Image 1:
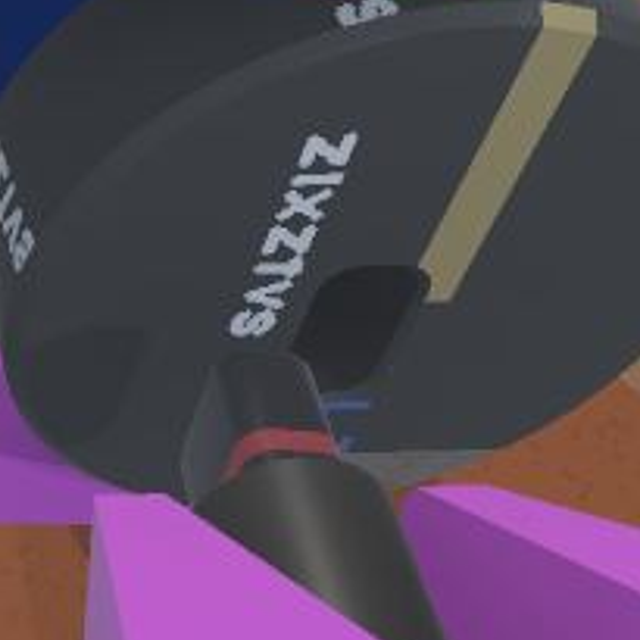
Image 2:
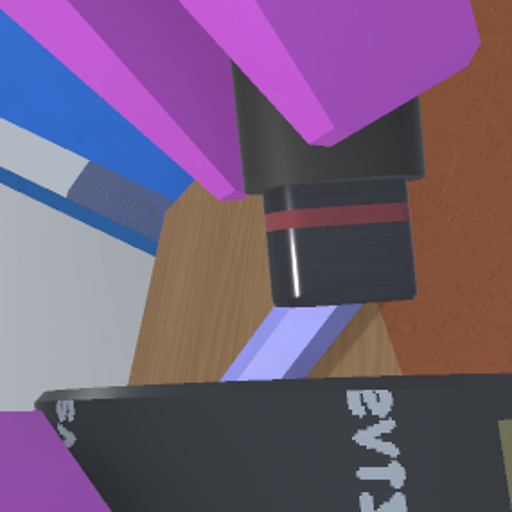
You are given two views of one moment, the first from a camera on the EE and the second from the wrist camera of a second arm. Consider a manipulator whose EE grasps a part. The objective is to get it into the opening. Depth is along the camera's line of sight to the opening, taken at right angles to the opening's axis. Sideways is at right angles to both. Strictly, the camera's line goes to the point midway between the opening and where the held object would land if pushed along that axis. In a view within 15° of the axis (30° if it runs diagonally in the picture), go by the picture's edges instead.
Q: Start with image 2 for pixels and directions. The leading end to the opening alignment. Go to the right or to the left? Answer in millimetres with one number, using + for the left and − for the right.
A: 5
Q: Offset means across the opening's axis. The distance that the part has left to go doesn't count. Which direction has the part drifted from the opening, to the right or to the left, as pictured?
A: It has drifted to the right.
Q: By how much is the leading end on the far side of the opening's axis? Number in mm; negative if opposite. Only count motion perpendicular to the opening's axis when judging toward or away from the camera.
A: -11
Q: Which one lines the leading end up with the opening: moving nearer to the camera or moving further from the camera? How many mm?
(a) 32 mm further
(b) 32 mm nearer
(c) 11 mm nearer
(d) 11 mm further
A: d
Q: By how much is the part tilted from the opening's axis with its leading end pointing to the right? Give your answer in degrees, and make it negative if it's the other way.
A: -1.3
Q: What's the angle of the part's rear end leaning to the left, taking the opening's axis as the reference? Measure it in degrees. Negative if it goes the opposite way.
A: -1.3
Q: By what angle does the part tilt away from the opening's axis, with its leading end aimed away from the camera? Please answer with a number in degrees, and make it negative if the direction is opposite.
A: 8.4
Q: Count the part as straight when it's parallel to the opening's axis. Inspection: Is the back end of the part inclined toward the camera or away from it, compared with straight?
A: The back end is inclined 8.4° toward the camera.
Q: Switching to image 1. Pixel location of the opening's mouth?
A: [349, 337]
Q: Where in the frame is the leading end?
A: [241, 412]
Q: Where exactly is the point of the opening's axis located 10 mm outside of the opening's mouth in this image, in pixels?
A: [400, 431]
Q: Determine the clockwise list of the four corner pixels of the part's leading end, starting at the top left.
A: [220, 348], [311, 355], [260, 472], [176, 465]
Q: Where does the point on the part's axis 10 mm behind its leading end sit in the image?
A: [271, 513]
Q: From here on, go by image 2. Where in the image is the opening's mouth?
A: [303, 384]
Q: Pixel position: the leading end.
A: [343, 303]
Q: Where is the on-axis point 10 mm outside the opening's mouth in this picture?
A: [293, 301]
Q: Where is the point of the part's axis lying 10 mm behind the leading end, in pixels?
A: [335, 210]
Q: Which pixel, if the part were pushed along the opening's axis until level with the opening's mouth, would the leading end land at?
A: [353, 380]
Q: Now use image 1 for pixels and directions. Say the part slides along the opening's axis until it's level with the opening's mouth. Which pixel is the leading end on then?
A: [206, 335]
